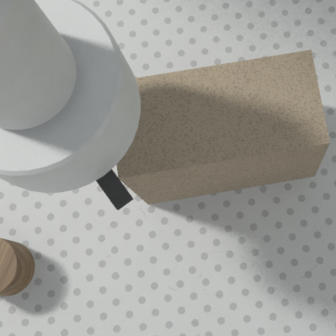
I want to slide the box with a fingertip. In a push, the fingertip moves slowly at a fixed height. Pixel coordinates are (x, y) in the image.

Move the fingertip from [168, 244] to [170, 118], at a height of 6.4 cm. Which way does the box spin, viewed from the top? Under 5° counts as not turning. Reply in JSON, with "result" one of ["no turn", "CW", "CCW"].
{"result": "CW"}
